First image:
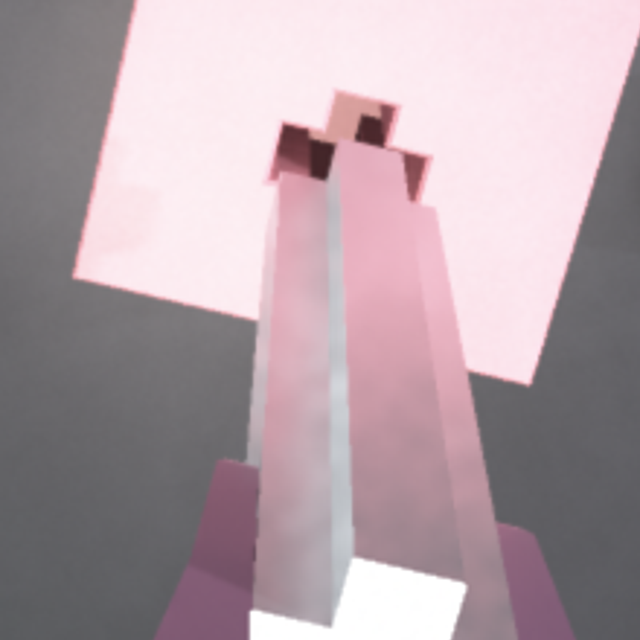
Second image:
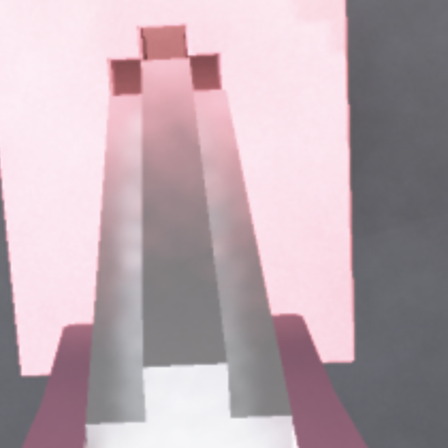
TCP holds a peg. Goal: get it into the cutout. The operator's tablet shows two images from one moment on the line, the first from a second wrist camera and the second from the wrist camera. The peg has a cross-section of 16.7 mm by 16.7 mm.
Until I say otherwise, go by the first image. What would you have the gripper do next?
It's lined up and straight, so push it straight in.
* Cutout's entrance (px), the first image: (347, 169)
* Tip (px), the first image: (350, 218)
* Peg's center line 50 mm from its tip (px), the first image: (362, 450)
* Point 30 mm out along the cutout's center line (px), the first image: (353, 271)
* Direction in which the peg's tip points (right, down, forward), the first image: [0.05, -0.27, 0.96]
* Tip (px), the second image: (168, 115)
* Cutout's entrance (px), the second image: (166, 79)
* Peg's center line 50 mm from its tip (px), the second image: (179, 282)
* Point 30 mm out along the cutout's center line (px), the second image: (170, 153)
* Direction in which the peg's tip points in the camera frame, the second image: [0.04, -0.26, 0.96]
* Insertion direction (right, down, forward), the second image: [0.04, -0.26, 0.96]
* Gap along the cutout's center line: 15.6 mm
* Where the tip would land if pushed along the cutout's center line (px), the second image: (166, 79)
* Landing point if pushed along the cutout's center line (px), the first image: (347, 169)
